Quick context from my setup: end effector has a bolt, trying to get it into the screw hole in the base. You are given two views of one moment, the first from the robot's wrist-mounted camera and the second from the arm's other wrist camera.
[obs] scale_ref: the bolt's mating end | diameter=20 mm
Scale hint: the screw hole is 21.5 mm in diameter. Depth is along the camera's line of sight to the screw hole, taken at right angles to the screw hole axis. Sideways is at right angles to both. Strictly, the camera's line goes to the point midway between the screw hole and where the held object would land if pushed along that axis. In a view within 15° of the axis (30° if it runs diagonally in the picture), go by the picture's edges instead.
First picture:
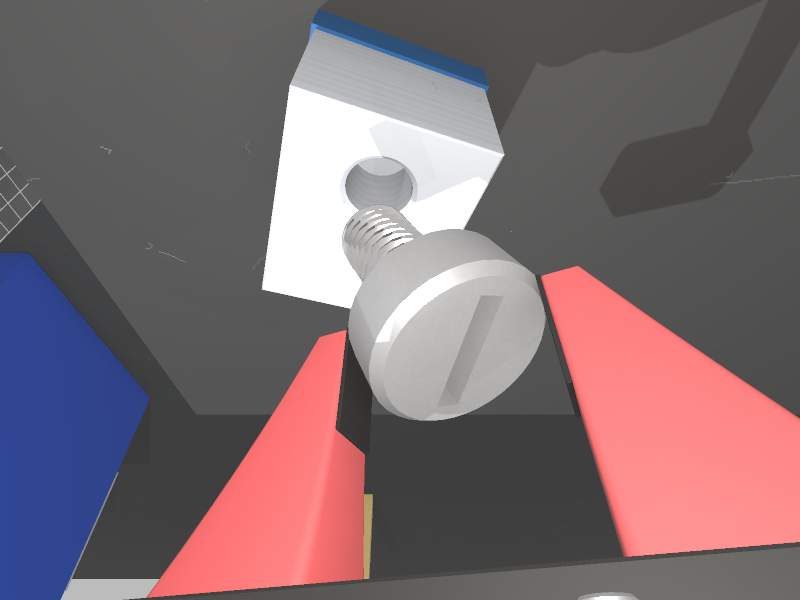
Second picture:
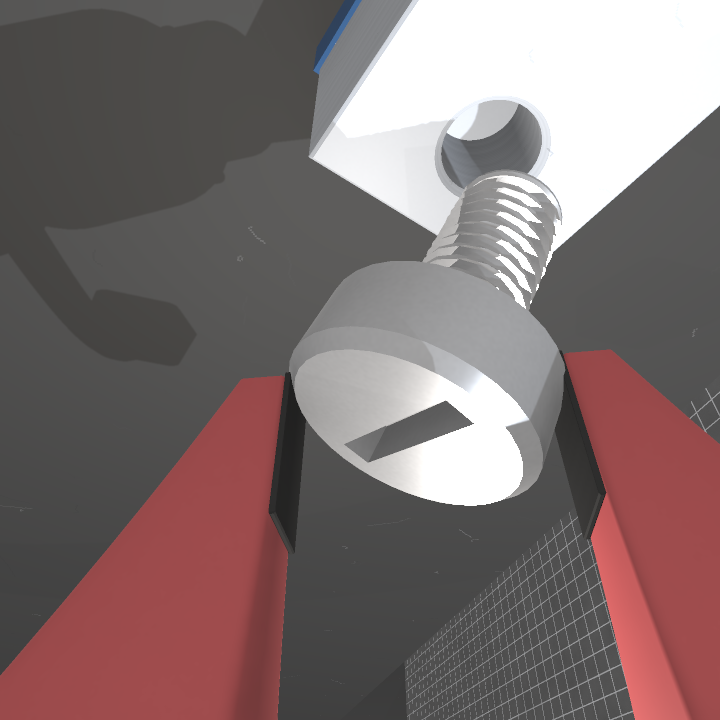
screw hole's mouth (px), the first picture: [378, 191]
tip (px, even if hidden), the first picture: [374, 236]
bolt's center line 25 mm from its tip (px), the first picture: [409, 280]
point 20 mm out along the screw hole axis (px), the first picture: [376, 231]
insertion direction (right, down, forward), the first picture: [0.01, -0.73, 0.68]
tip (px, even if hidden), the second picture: [510, 213]
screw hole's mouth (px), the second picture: [492, 153]
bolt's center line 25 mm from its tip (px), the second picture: [467, 301]
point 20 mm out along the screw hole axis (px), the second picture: [507, 205]
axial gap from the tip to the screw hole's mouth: 22.5 mm
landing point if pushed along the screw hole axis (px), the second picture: [493, 154]
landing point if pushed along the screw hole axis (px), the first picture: [377, 190]
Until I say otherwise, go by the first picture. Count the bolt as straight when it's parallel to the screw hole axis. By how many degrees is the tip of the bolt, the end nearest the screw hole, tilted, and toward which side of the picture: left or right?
21° to the left
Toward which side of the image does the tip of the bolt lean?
Left
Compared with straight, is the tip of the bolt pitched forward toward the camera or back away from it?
The tip is pitched back away from the camera.
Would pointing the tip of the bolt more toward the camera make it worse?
No
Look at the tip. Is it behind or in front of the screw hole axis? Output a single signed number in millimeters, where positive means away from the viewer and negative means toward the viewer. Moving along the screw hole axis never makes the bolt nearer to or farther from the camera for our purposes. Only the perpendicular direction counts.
-0.2
